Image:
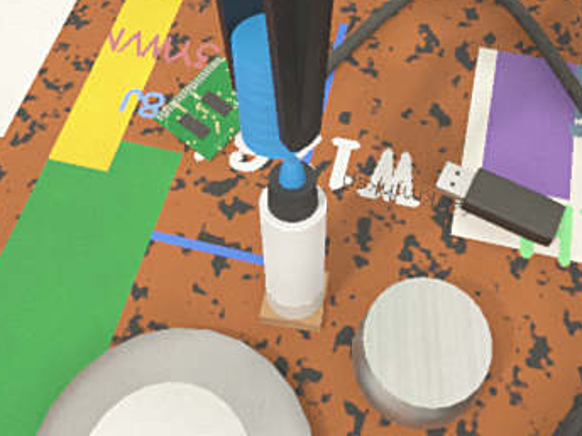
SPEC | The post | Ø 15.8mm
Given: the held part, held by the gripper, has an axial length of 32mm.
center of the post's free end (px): [291, 161]
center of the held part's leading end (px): [277, 131]
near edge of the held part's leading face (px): [278, 159]
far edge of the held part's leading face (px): [276, 106]
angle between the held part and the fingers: 0°
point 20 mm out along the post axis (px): [290, 112]
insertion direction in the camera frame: [0.00, 0.68, 0.74]
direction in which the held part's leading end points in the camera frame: [0.00, 0.68, 0.74]
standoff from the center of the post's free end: 16 mm
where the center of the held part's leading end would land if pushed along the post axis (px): [279, 170]
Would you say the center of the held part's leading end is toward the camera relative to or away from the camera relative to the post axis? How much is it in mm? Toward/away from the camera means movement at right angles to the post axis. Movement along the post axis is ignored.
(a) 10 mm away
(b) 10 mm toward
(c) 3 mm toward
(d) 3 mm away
c
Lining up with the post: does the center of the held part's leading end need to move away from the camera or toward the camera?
away
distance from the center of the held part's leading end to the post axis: 5 mm
